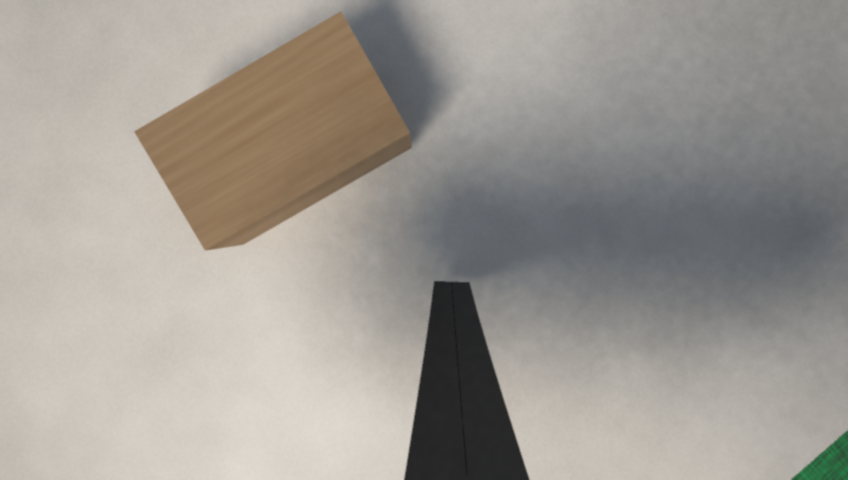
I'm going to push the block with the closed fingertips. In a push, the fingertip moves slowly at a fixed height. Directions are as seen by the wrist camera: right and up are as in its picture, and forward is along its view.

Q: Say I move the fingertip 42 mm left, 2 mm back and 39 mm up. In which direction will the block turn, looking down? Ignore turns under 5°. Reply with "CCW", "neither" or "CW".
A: neither

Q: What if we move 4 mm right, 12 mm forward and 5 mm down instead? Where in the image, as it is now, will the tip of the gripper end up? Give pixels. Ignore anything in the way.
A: (459, 307)
